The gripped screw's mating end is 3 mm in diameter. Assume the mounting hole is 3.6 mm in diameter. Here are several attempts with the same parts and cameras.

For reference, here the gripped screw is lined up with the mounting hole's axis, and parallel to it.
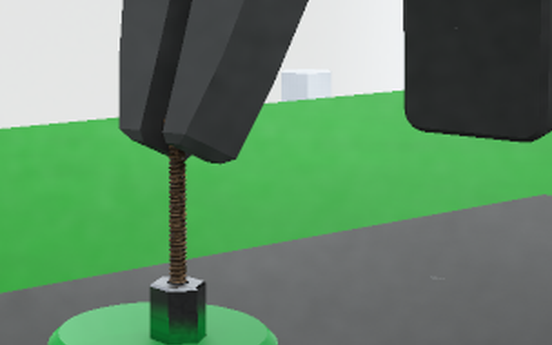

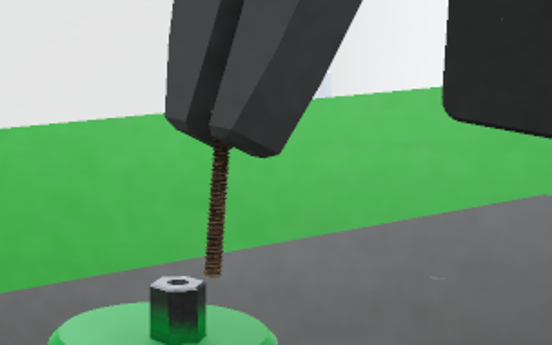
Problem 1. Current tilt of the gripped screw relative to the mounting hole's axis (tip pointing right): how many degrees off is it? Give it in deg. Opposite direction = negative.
-4
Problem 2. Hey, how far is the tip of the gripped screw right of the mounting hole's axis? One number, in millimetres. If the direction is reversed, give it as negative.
6
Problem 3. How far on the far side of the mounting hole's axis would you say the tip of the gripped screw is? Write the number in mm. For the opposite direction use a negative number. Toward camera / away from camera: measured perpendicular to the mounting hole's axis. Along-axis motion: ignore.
-1

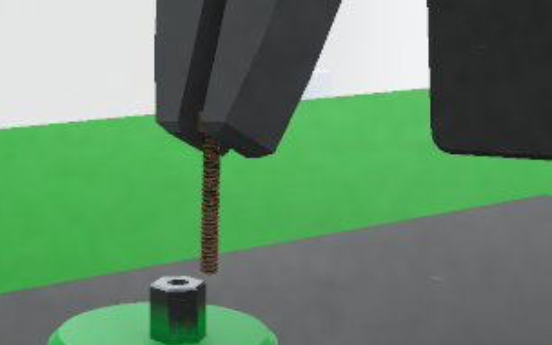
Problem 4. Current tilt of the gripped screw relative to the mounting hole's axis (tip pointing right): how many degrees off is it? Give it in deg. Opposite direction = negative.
-1
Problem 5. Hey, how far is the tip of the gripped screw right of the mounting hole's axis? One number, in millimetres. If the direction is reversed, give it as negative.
5
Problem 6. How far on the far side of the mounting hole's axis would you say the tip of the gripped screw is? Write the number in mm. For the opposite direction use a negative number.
0

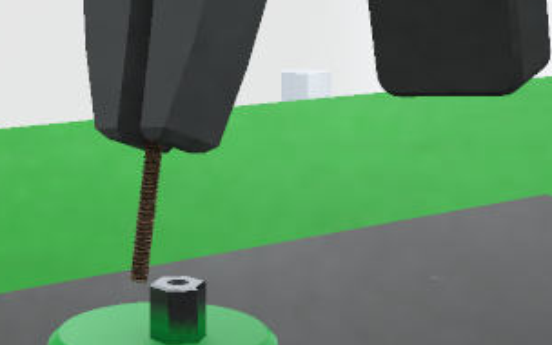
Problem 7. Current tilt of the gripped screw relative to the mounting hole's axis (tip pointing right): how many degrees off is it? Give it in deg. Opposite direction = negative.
-7
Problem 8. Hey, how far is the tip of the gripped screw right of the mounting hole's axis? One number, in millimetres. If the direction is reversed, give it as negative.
-6
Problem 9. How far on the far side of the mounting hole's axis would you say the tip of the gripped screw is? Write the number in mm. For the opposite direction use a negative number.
-6
